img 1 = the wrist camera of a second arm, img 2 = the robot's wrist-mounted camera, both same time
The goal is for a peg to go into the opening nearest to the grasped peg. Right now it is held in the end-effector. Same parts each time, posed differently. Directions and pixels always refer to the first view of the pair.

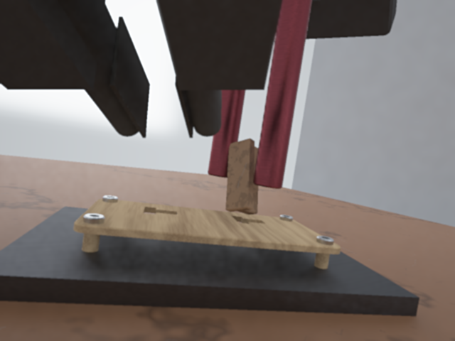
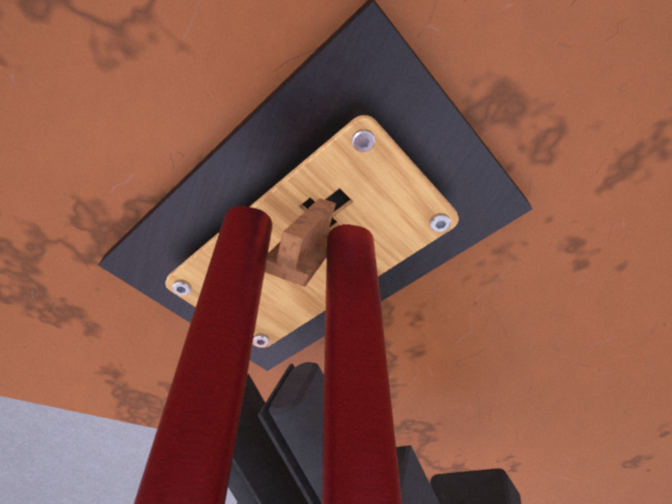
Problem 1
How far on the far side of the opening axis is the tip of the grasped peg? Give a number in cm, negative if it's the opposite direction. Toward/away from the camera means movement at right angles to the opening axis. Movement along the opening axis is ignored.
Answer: -0.07

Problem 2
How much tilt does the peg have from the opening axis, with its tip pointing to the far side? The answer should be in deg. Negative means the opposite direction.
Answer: -21

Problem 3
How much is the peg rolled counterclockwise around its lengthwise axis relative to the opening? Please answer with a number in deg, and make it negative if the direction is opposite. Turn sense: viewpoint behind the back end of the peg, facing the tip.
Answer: 35

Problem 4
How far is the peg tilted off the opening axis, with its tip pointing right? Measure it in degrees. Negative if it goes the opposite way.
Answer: 6
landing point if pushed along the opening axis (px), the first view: (243, 219)
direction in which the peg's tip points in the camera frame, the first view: [-0.06, 0.94, -0.32]

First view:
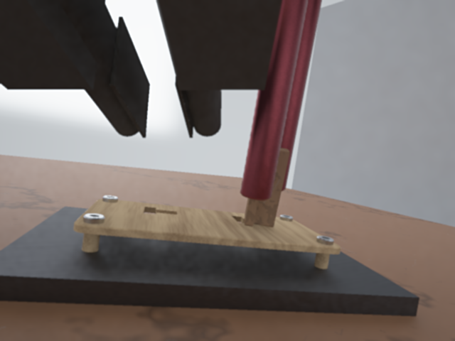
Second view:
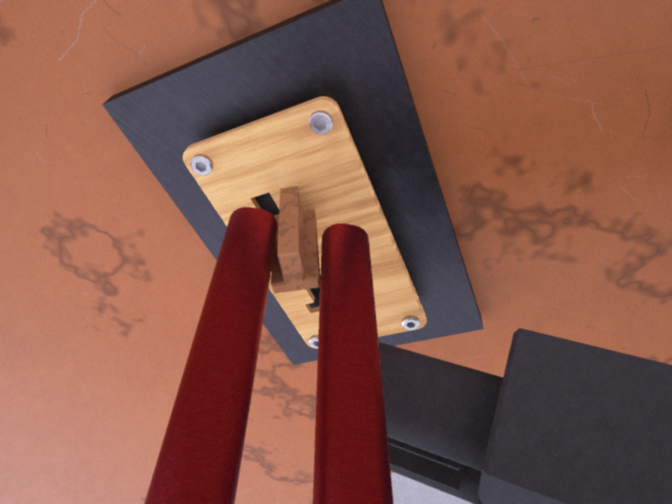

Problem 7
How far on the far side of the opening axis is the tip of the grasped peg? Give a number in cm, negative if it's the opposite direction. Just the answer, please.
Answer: -0.79

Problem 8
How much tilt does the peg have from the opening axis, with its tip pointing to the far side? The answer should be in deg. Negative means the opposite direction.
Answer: 9

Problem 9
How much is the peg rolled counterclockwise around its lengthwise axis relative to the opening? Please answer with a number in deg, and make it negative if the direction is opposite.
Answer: -15

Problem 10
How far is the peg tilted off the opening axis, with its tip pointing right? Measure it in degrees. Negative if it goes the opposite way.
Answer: -3
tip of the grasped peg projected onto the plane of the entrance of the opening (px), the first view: (258, 225)
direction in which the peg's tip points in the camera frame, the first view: [-0.17, 0.96, 0.21]

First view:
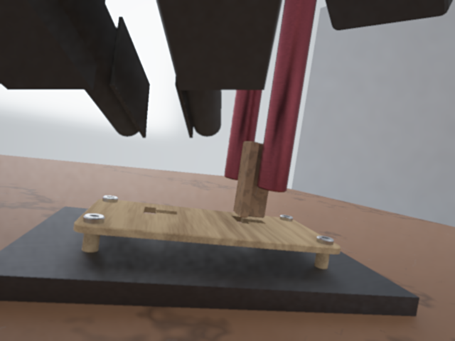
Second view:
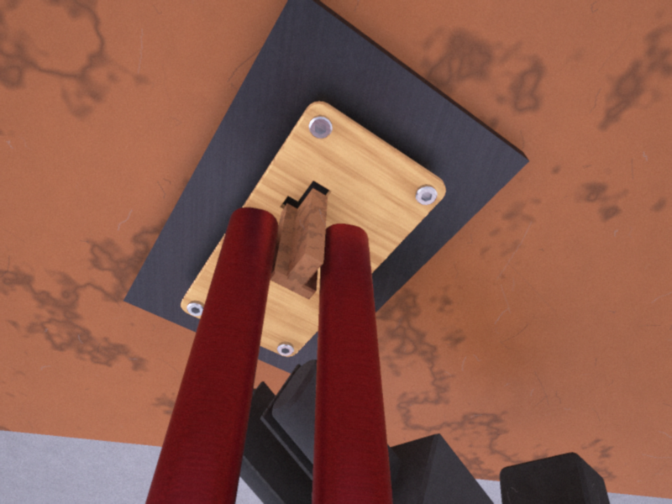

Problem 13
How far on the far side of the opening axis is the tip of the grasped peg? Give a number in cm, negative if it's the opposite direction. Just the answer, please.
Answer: -0.01

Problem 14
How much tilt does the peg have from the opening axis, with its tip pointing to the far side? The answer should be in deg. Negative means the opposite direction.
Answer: 0

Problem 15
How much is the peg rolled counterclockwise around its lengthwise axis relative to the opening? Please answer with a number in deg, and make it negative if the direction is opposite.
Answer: 0

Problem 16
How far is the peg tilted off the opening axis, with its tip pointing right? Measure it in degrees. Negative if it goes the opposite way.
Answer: 0
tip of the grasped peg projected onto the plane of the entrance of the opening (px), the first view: (248, 220)
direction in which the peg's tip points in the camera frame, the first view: [-0.15, 0.99, 0.05]

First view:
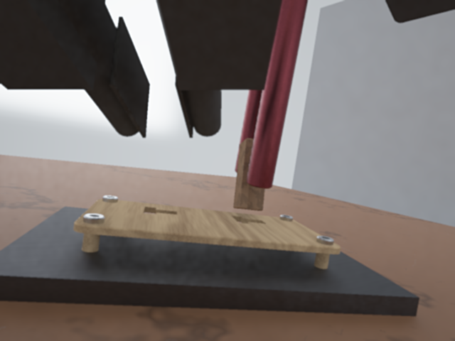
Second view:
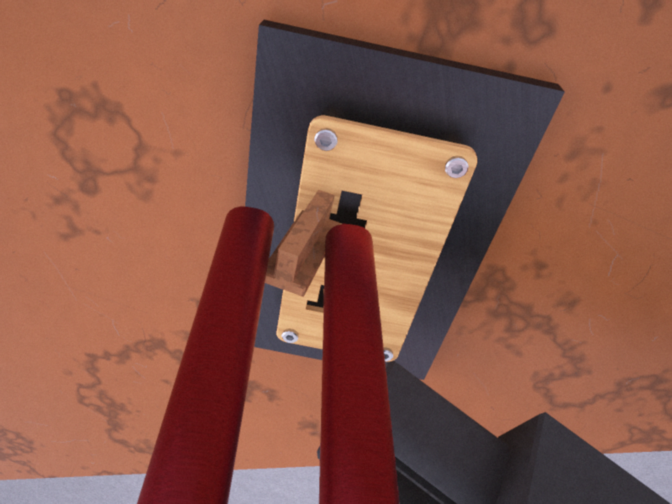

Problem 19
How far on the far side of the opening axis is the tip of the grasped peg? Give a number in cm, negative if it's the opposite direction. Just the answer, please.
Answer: 0.77

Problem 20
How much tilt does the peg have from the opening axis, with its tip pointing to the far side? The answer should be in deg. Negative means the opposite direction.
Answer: -11

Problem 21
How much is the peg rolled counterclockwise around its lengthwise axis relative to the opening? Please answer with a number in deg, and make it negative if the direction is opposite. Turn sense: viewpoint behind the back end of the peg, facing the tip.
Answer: -2

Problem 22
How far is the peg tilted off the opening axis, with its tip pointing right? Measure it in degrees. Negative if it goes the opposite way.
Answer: 3
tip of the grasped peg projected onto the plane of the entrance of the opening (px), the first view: (247, 217)
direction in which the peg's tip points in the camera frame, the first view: [-0.11, 0.98, -0.14]
